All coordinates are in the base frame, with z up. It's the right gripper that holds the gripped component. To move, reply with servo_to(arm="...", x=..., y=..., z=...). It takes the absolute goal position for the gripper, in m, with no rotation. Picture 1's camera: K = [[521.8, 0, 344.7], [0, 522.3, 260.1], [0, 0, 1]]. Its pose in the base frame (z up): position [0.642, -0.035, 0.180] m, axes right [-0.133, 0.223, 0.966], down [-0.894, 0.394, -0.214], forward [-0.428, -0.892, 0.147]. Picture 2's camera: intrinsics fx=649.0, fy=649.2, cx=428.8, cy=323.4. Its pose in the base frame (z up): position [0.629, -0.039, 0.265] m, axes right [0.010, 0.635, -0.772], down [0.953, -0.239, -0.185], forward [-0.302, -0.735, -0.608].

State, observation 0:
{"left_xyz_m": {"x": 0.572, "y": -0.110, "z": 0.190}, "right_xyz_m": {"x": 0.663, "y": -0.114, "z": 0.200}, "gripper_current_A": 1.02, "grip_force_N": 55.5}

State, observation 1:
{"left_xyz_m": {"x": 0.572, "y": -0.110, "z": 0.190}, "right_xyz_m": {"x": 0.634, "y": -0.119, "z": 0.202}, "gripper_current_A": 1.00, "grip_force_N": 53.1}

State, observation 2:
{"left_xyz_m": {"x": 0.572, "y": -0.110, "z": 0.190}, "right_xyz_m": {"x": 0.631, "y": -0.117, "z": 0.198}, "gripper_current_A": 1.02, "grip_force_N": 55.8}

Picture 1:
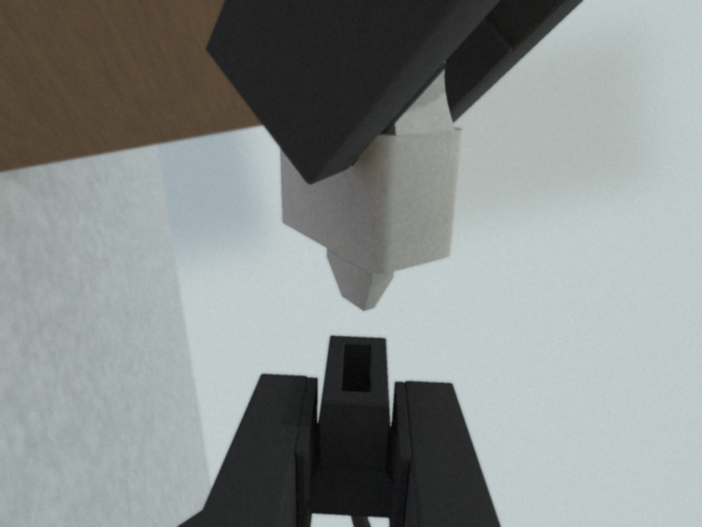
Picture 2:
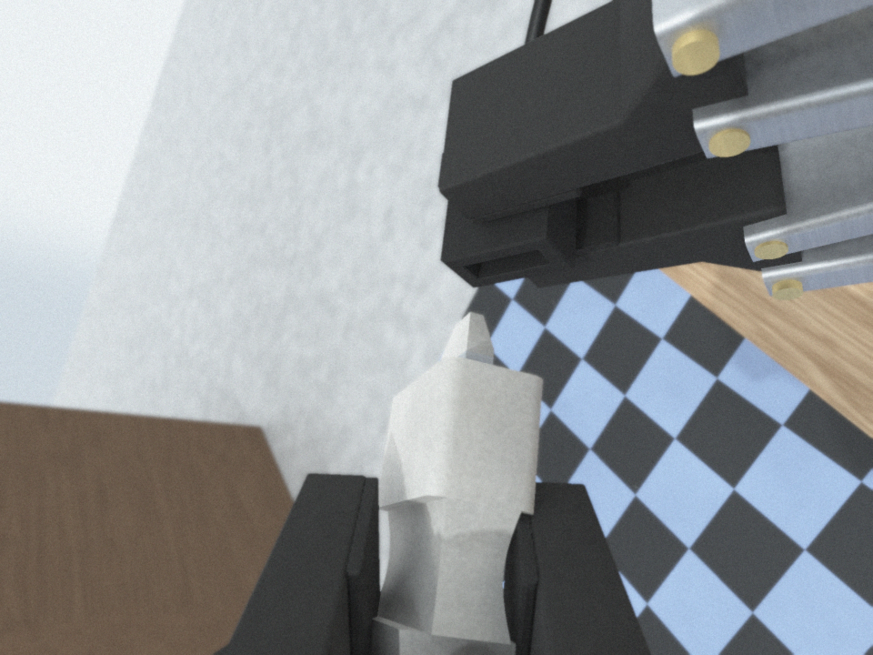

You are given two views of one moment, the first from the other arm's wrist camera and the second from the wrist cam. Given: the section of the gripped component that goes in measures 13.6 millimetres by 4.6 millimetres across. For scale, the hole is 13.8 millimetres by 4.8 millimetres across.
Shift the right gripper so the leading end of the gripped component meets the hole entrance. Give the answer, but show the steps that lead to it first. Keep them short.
Now at {"x": 0.631, "y": -0.117, "z": 0.198}
Move by {"x": -0.008, "y": 0.006, "z": -0.003}
x: 0.631 - 0.008 = 0.623
y: -0.117 + 0.006 = -0.111
z: 0.198 - 0.003 = 0.195
=> servo_to(arm="right", x=0.623, y=-0.111, z=0.195)
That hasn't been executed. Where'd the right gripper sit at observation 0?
{"x": 0.663, "y": -0.114, "z": 0.200}
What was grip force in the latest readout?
55.8 N
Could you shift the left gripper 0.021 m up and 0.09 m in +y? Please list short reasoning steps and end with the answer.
Now at {"x": 0.572, "y": -0.110, "z": 0.190}
Move by {"x": 0.000, "y": 0.090, "z": 0.021}
x: 0.572 + 0.000 = 0.572
y: -0.110 + 0.090 = -0.020
z: 0.190 + 0.021 = 0.211
=> servo_to(arm="left", x=0.572, y=-0.020, z=0.211)
